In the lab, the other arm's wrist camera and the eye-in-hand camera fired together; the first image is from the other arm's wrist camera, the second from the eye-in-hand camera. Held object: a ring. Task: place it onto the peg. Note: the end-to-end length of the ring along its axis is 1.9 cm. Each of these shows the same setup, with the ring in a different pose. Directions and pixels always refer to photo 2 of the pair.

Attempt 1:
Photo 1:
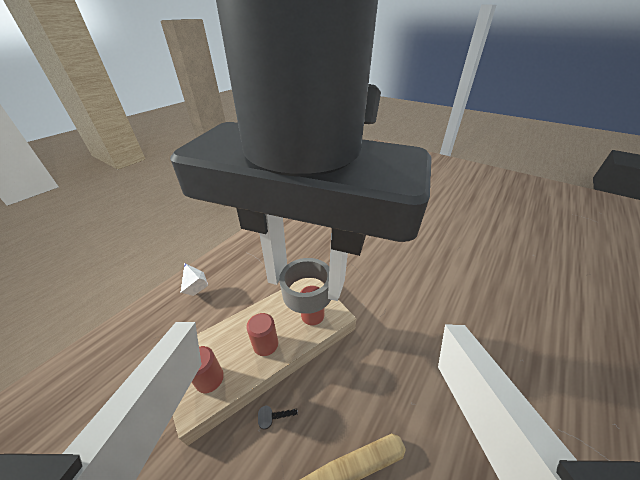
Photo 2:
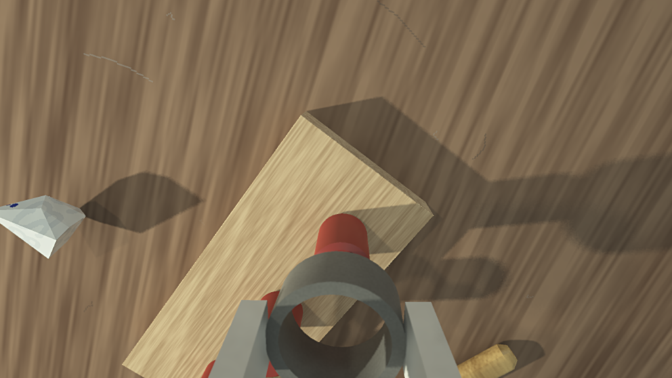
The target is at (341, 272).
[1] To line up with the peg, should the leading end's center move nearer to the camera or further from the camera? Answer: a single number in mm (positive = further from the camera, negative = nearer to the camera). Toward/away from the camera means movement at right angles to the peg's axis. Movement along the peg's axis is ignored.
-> -7.2

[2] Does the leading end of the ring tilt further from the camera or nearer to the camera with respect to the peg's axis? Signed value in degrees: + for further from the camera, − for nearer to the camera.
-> +0.7

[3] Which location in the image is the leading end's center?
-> (339, 306)

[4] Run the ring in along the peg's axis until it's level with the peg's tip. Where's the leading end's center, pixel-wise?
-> (339, 290)

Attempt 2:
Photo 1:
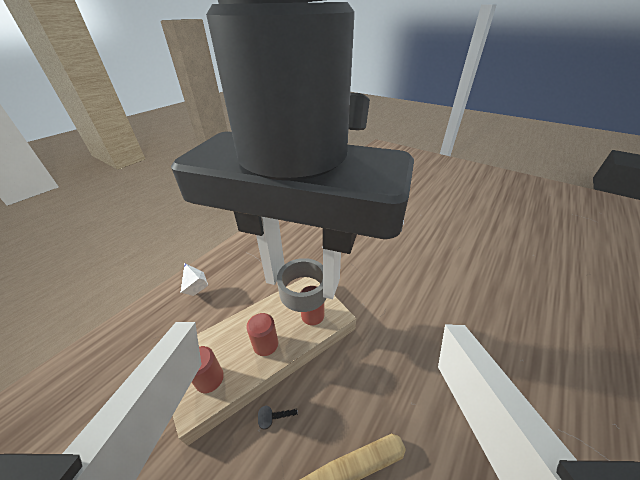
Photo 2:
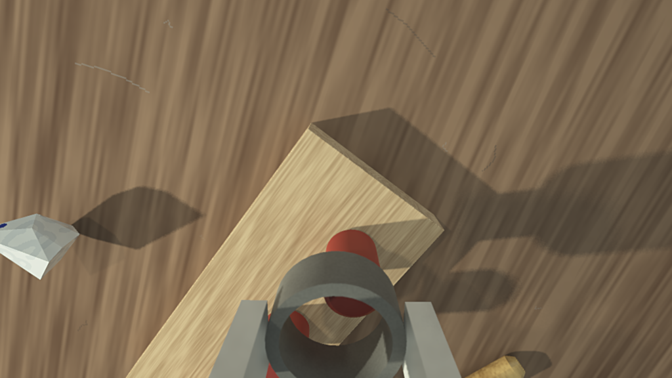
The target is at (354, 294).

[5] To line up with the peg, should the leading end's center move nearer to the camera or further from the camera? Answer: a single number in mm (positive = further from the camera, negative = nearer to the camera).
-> -1.9

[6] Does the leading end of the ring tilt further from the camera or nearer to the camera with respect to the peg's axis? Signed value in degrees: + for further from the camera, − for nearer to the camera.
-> 0.0

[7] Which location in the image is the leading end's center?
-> (336, 305)

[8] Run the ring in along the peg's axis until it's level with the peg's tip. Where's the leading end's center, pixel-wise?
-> (336, 300)

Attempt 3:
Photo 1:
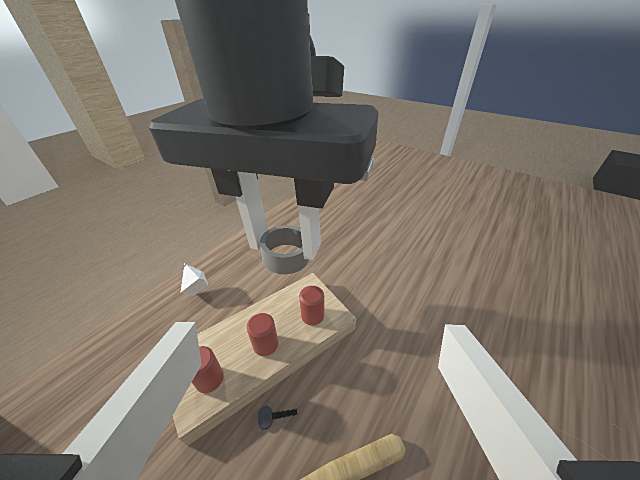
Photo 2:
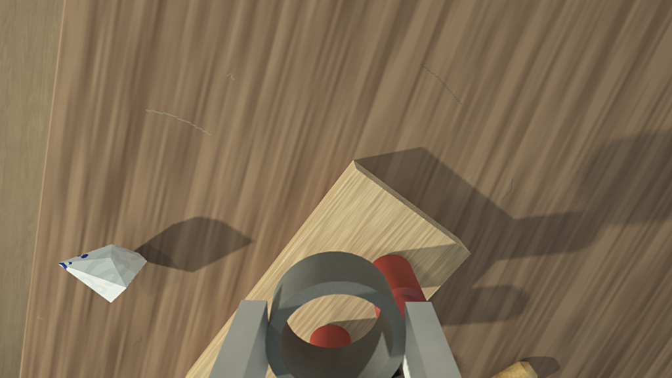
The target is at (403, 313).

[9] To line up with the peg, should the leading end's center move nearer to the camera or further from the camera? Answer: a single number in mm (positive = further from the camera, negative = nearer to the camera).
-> +21.9

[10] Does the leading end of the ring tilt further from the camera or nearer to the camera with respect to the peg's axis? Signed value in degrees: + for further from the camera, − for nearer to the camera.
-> +0.6

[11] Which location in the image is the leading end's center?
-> (332, 306)

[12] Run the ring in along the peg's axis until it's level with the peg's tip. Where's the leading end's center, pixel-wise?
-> (332, 276)

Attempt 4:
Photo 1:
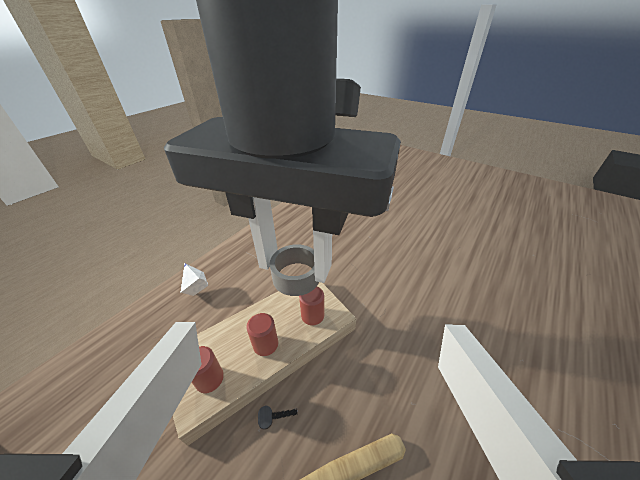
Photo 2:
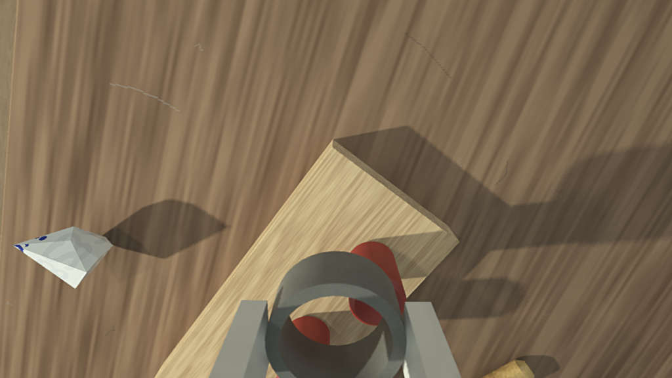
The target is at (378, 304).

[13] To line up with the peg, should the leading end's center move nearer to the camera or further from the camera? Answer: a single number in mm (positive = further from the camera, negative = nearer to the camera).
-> +7.5

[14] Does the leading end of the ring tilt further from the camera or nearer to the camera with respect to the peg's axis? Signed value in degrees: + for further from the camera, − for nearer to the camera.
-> 0.0

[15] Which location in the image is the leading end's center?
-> (336, 305)

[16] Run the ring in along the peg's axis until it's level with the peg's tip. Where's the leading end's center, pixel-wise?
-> (336, 289)
